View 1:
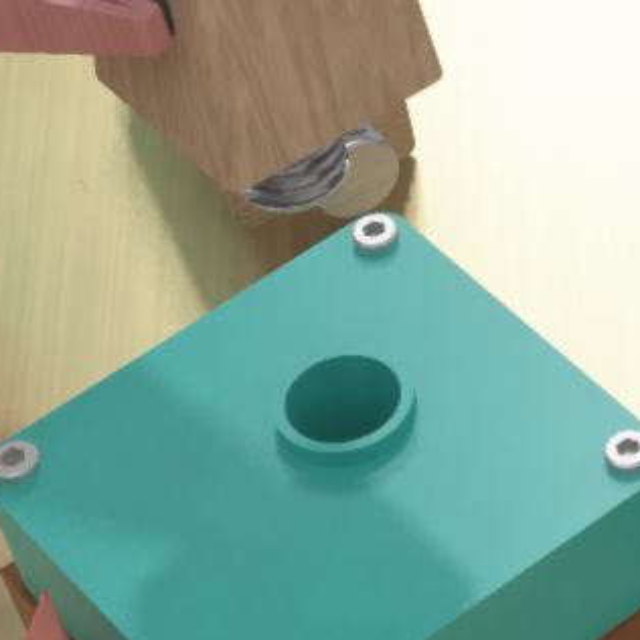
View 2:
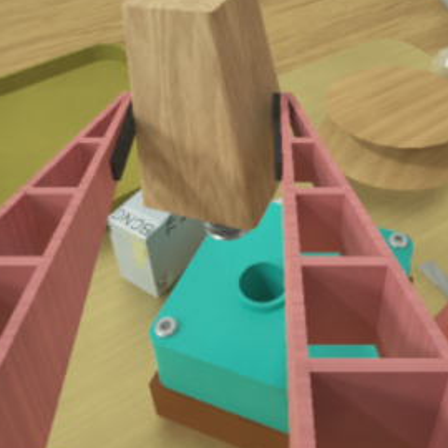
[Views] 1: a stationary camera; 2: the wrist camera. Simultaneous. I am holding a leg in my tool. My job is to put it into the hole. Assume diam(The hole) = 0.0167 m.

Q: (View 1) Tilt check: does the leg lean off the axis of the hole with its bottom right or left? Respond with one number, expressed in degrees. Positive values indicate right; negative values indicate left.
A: -2
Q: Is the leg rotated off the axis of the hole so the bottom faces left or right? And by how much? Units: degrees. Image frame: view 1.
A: Left, 2°
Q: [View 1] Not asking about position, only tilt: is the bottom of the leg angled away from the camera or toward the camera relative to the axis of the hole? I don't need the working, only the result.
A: Toward
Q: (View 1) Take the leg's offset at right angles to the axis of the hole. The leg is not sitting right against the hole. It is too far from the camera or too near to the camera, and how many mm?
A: Too far from the camera, by 9.9 mm.
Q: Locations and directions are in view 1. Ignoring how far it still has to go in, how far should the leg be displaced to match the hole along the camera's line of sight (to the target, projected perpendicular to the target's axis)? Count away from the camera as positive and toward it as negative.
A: -9.9 mm
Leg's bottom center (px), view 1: (293, 176)
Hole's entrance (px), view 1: (342, 398)
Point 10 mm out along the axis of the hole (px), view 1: (328, 350)
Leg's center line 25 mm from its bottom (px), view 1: (259, 30)
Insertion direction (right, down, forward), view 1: [0.07, 0.63, 0.78]
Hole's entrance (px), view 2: (263, 281)
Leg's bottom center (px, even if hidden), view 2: (230, 222)
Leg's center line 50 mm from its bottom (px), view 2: (205, 80)
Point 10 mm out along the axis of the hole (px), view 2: (261, 261)
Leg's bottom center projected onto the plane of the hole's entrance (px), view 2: (237, 296)
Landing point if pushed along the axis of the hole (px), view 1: (341, 346)
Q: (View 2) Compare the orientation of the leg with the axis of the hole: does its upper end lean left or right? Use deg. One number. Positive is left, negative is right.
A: 3
